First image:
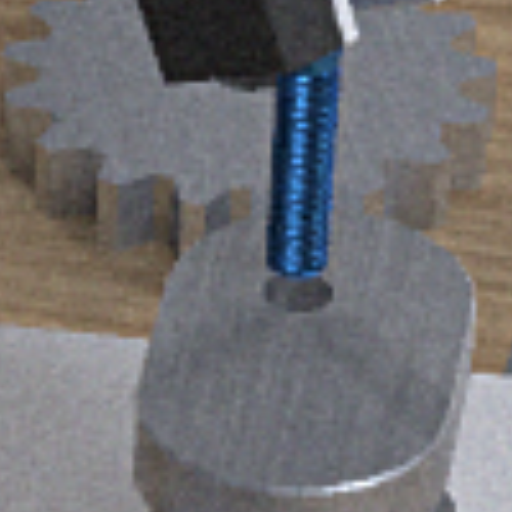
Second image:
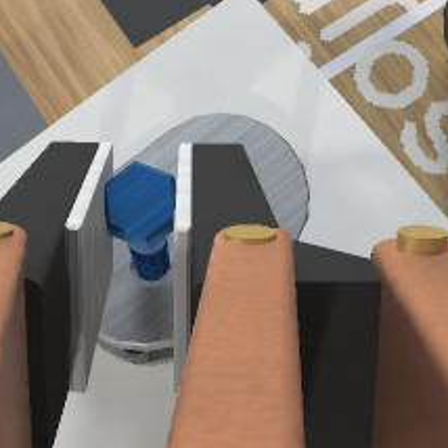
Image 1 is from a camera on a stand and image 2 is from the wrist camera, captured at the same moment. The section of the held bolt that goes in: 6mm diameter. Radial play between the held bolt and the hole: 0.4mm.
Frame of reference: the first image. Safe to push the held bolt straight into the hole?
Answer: Yes. It's lined up and straight, so guide it straight in.
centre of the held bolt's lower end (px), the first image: (296, 263)
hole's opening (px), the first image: (297, 292)
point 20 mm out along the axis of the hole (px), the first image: (307, 106)
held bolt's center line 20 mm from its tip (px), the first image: (308, 75)
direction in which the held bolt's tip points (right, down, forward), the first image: [0.02, 0.70, 0.71]
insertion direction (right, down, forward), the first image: [0.02, 0.70, 0.71]
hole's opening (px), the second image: (150, 266)
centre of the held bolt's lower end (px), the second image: (151, 263)
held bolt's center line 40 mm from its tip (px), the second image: (141, 203)
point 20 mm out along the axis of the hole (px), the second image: (147, 241)
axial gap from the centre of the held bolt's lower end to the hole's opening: 3 mm
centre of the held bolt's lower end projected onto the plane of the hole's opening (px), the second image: (152, 267)
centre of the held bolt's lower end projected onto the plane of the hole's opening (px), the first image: (294, 292)
